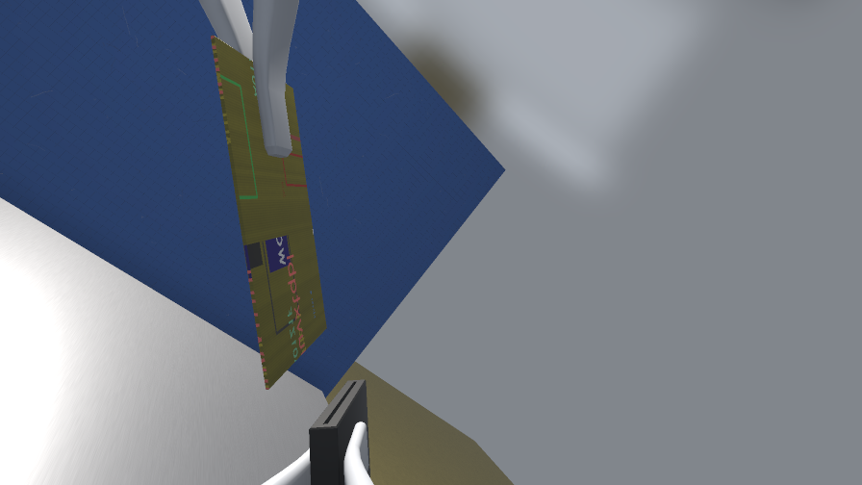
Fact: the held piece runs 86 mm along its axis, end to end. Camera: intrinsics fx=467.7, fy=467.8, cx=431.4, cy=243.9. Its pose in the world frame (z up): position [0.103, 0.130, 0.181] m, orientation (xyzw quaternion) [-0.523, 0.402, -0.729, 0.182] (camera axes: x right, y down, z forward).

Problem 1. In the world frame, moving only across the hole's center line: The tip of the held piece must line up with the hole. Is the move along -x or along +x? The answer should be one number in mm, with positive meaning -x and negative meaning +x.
-0.3

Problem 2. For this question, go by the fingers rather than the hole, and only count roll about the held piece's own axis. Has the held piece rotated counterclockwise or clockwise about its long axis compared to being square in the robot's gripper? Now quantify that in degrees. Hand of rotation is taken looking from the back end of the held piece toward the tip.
0°

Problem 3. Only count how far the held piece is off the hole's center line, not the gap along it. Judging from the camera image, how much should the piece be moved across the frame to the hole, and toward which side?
11.9 mm toward the right

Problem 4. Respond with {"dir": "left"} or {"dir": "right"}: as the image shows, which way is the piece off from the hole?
{"dir": "left"}

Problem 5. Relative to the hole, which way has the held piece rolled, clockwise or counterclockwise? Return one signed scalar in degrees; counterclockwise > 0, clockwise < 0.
-5

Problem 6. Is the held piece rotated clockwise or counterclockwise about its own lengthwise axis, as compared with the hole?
clockwise

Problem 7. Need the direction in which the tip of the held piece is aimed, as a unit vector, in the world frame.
[-0.11, -0.72, -0.68]

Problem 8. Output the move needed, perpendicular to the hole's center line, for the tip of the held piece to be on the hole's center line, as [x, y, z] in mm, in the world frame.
[0.3, -9.4, 7.6]

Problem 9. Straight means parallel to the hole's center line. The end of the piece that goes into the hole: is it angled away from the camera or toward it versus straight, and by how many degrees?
Away from the camera, 10°

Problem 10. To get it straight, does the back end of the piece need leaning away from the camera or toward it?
Away from the camera

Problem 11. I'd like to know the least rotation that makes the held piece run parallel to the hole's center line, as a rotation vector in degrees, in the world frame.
[7, 6, -7]

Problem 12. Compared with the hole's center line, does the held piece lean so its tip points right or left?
right
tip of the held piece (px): (302, 353)
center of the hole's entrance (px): (343, 398)
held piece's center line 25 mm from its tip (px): (290, 273)
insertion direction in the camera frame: [0.06, 0.99, -0.09]
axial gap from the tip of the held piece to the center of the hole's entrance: 15.4 mm
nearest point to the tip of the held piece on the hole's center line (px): (341, 349)
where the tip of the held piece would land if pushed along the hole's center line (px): (303, 404)
